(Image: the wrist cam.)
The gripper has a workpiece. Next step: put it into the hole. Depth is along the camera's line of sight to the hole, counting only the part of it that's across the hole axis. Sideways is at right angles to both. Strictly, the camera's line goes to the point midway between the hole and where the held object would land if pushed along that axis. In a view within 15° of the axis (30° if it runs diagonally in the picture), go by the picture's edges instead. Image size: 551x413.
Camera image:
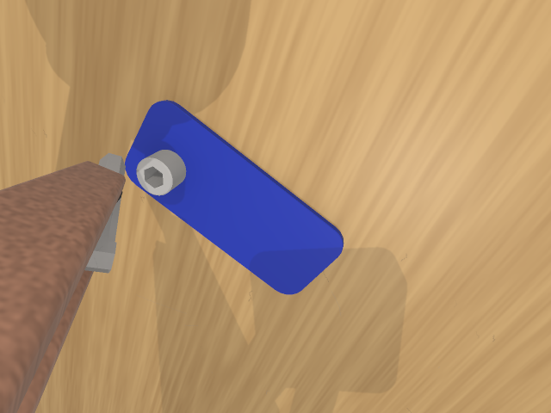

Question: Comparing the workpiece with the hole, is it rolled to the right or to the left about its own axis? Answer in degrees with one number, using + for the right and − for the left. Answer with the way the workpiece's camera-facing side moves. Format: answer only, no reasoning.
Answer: -8

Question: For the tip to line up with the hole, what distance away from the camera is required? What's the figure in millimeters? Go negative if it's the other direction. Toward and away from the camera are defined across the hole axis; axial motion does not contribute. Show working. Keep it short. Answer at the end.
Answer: Tip at (113, 162), hole at (153, 177)
Gap along the axis ≈ 8.7 mm
Pushed straight in, it lands at (131, 153)
Its miss has a component of 5.4 px further from the camera
Scale that way ≈ 2.58 px/mm
Offset = 5.4 / 2.58 = 2.1 mm
Answer: -2.1

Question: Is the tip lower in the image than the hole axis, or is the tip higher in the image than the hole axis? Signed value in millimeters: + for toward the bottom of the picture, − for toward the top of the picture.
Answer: -9.2

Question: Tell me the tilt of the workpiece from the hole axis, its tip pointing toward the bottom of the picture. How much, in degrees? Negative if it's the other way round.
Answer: -25

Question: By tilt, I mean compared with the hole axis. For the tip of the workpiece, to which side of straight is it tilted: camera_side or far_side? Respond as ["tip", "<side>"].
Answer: ["tip", "far_side"]

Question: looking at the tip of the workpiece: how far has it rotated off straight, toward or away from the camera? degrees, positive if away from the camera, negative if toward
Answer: +20°
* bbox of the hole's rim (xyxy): [144, 166, 163, 187]
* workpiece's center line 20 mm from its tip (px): (104, 205)
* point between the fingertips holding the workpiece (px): (98, 200)
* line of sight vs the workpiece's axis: 32 deg
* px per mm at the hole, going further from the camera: 2.6
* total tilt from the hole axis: 32 deg
